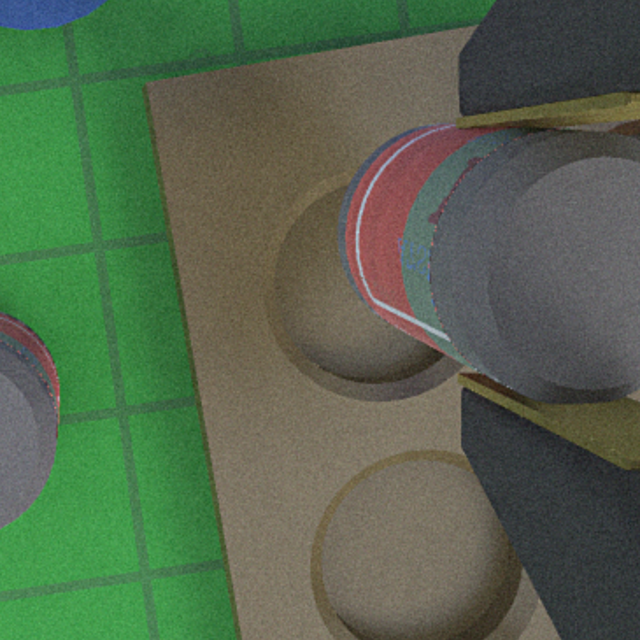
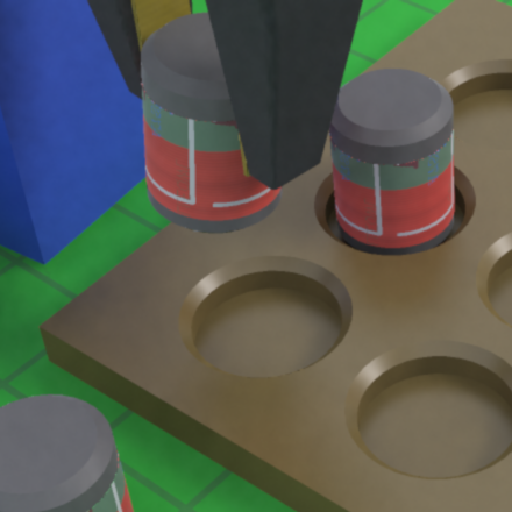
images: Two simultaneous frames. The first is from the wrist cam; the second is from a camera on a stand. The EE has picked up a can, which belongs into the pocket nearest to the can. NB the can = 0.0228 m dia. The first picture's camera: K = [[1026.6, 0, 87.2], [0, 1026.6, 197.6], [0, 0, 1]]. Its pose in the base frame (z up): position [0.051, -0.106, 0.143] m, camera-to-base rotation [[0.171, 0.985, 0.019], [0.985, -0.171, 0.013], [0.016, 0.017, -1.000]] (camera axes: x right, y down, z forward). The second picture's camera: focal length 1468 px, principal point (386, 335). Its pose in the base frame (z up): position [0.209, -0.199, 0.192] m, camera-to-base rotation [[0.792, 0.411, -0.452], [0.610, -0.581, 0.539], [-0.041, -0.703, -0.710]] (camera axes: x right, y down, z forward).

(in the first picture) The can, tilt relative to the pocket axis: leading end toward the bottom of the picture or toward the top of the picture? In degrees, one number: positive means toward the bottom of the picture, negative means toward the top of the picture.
-3
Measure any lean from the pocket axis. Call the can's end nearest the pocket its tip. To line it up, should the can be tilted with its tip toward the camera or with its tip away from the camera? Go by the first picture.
Tilt it 6° with its tip away from the camera.
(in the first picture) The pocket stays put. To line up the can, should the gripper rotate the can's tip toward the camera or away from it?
Rotate the tip 6° away from the camera.
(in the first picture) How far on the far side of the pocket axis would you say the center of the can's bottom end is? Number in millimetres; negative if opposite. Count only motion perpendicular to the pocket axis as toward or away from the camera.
-3
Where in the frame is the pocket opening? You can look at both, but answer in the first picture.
(379, 284)
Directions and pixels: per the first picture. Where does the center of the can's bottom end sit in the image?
(432, 227)
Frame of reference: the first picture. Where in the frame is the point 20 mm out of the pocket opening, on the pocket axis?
(433, 302)
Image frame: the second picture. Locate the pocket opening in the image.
(265, 314)
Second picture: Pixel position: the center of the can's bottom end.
(214, 196)
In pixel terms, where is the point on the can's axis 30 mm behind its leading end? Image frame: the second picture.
(214, 48)
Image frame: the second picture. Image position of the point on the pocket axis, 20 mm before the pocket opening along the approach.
(253, 229)
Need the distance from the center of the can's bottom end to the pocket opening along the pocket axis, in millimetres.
23 mm
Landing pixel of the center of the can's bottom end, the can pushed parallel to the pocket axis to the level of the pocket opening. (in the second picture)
(230, 294)
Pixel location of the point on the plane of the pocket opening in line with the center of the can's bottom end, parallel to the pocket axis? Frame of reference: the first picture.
(370, 219)
